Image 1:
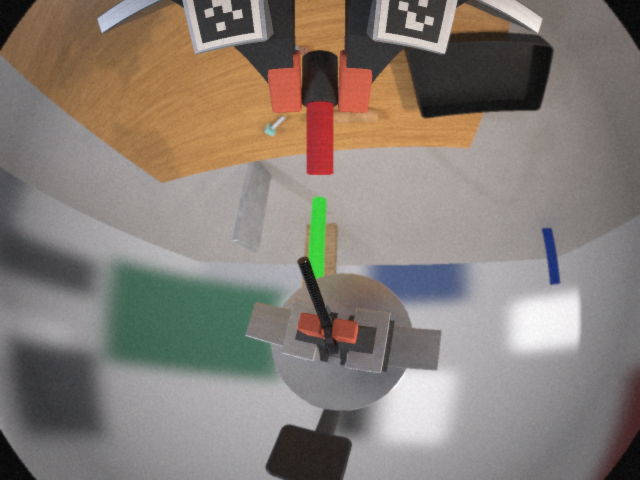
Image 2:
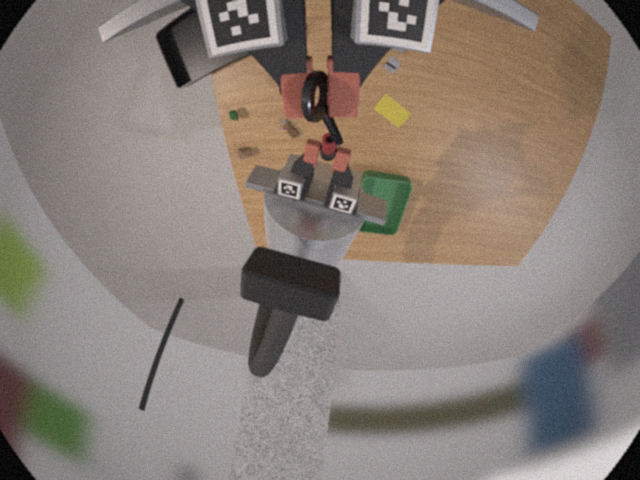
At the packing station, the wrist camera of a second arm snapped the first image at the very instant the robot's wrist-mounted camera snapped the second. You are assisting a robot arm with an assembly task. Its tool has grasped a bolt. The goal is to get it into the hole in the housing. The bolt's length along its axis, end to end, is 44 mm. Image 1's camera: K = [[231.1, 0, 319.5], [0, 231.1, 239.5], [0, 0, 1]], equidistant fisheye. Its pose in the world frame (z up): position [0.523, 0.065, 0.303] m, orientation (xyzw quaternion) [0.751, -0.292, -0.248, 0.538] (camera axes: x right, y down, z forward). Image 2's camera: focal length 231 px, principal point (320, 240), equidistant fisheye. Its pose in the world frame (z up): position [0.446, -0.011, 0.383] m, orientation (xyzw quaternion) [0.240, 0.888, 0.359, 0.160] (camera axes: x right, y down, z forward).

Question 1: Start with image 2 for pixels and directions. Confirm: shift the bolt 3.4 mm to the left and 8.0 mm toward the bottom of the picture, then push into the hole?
Not yet. That move goes the wrong way. Tilt the bolt's tail end 14° to the right and 9° toward the bottom of the picture, pivoting on its tip. Shift the bolt 3.4 mm to the left and 8.0 mm toward the top of the picture. Then slide it straight in.
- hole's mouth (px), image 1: (320, 174)
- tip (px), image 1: (302, 259)
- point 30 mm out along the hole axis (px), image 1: (320, 262)
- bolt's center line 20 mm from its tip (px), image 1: (319, 306)
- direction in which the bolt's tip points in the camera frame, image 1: [-0.27, -0.88, -0.39]
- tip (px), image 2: (339, 141)
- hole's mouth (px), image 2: (329, 139)
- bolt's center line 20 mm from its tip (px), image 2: (328, 120)
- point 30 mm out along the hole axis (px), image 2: (331, 121)
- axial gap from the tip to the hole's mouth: 25.7 mm
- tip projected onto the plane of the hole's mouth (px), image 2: (335, 153)
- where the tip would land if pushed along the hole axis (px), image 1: (300, 175)
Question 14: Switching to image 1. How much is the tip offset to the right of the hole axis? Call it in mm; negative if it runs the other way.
-5.7
